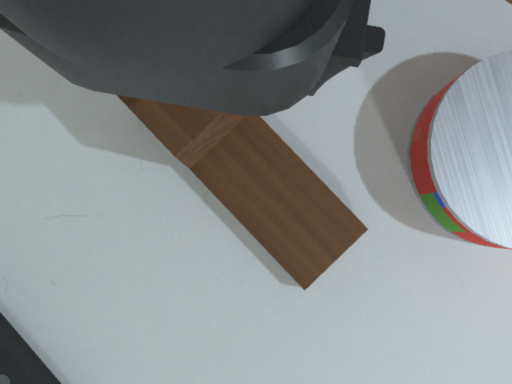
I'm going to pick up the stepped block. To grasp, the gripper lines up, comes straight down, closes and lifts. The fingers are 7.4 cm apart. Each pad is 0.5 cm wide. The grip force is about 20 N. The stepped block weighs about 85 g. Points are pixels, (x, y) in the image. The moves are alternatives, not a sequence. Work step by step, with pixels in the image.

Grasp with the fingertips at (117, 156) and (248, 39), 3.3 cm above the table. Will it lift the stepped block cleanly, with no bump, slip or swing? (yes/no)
Way in: clear.
The fingers overlap it by 2.6 cm from their tips.
Width at the pads: 3.9 cm
Once gripped, the pads press on it head-on.
Weight: about 85 g
Center of mass: (211, 125), 1.5 cm horizontally from the middle of where it's gripped
The pads can hold that.
Answer: yes

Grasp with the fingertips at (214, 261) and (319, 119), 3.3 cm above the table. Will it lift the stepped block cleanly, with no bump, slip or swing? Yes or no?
Way in: clear.
Between the pads: nothing. They close 2.0 cm short of it.
Answer: No

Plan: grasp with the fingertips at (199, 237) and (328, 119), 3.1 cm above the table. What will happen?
Way in: clear.
Between the pads: nothing. They close 1.8 cm short of it.
Answer: The fingers miss it, and close on air.

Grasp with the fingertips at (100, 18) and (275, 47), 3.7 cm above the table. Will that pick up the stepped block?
Way in: clear.
The fingers overlap it by 2.2 cm from their tips.
They only catch its edge, so the first finger pushes it aside.
Answer: No.

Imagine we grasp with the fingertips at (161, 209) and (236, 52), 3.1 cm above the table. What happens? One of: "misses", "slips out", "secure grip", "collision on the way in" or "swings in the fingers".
Way in: clear.
The fingers overlap it by 2.8 cm from their tips.
Width at the pads: 4.2 cm
Once gripped, the pads press on it about 10° from head-on.
Weight: about 85 g
Center of mass: (211, 125), 0.2 cm horizontally from the middle of where it's gripped
The pads can hold that.
Answer: secure grip

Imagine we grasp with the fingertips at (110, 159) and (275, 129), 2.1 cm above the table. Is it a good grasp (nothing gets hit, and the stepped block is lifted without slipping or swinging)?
Way in: clear.
The fingers overlap it by 3.8 cm from their tips.
They meet a corner or a slope.
That's too steep for friction to hold.
Answer: No.

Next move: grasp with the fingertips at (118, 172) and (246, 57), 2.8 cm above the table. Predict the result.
Way in: clear.
The fingers overlap it by 3.1 cm from their tips.
Width at the pads: 4.0 cm
Once gripped, the pads press on it head-on.
Weight: about 85 g
Center of mass: (211, 125), 1.1 cm horizontally from the middle of where it's gripped
The pads can hold that.
Answer: It's held firmly, and lifts cleanly.

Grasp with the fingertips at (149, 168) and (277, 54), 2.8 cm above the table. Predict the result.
Way in: clear.
The fingers overlap it by 3.1 cm from their tips.
Width at the pads: 4.0 cm
Once gripped, the pads press on it head-on.
Weight: about 85 g
Center of mass: (211, 125), 0.3 cm horizontally from the middle of where it's gripped
The pads can hold that.
Answer: It's held firmly, and lifts cleanly.
